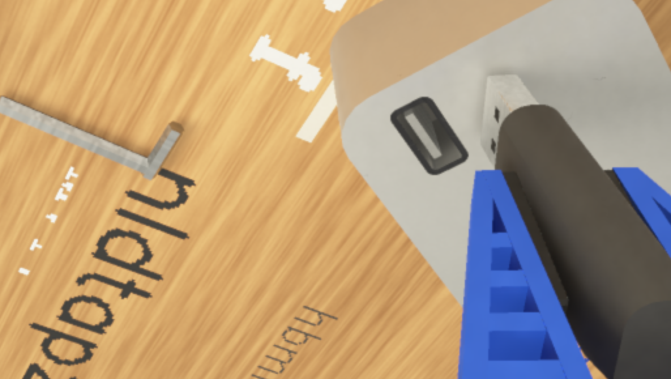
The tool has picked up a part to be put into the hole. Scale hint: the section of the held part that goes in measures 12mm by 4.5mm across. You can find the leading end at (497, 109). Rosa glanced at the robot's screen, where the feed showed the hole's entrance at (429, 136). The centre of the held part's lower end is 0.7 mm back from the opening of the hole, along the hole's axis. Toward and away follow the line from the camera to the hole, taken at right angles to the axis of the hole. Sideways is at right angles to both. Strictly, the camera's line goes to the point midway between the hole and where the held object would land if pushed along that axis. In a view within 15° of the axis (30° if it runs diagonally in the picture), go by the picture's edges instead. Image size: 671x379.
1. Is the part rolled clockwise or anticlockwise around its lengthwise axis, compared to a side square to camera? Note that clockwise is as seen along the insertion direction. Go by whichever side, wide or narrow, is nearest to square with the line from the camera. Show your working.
Across its leading end, its midline runs from (483, 110) to (512, 108)
Square to the camera, that would run from (484, 117) to (511, 101)
So it's rolled about 33° clockwise
Answer: Clockwise

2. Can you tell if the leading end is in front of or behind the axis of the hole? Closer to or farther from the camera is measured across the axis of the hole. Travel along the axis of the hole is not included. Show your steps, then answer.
Leading end at (497, 109), hole at (429, 136)
Gap along the axis ≈ 0.7 mm
Pushed straight in, it lands at (496, 106)
Its miss has a component of 8.0 px toward the viewer
Scale that way ≈ 5.29 px/mm
Offset = 8.0 / 5.29 = 1.5 mm
Answer: In front

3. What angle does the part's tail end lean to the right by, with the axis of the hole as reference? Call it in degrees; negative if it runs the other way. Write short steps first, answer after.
Leading end at (497, 109)
30 mm back along its center line: (578, 234)
If it were straight, that would be at (557, 249)
The difference has a component of 25.3 px to the right
At about 8.7 px/mm, that's 25.3 / 8.7 = 2.9 mm
Its tail end leans asin(2.9 / 30) = 6° that way, so its leading end points to the left
Answer: 6

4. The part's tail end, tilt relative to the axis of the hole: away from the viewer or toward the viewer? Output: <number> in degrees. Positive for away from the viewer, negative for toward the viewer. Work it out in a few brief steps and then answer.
Leading end at (497, 109)
30 mm back along its center line: (578, 234)
If it were straight, that would be at (557, 249)
The difference has a component of 7.6 px toward the viewer
At about 6.05 px/mm, that's 7.6 / 6.05 = 1.3 mm
Its tail end leans asin(1.3 / 30) = 2° that way, so its leading end points away from the viewer
Answer: -2

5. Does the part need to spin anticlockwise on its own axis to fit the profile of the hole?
Yes

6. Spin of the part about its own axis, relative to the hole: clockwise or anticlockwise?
Clockwise
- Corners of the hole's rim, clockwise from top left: (395, 116), (425, 100), (463, 156), (434, 171)
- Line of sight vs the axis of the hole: 37°
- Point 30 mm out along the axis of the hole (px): (471, 278)
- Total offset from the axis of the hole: 11.0 mm
